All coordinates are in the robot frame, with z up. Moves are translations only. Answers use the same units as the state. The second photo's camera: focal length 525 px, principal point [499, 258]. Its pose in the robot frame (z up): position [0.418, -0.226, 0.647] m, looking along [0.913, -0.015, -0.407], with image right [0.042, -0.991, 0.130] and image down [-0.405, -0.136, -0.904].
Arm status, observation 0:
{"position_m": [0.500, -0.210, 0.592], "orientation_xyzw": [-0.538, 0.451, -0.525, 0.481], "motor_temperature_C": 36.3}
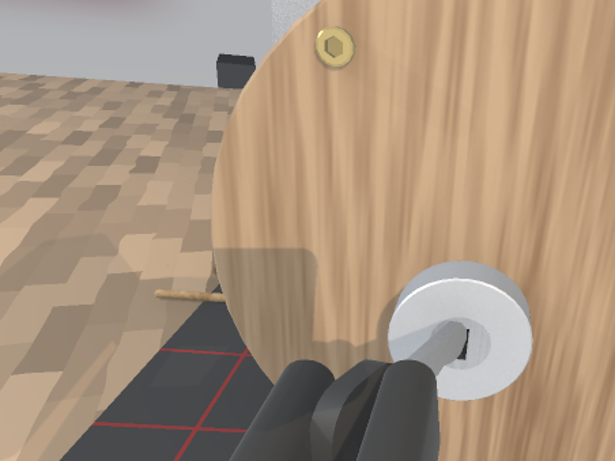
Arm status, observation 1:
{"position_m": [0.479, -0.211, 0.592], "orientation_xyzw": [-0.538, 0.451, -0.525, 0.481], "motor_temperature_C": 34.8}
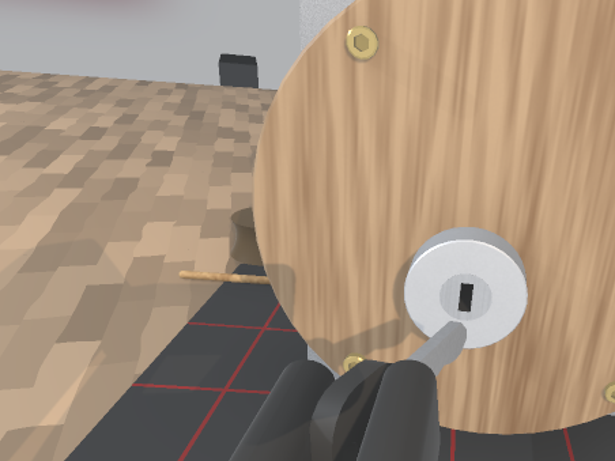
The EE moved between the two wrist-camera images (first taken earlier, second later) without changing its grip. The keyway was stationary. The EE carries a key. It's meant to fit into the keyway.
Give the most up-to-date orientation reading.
[-0.538, 0.451, -0.525, 0.481]
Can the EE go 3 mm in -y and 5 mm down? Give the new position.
[0.479, -0.214, 0.587]
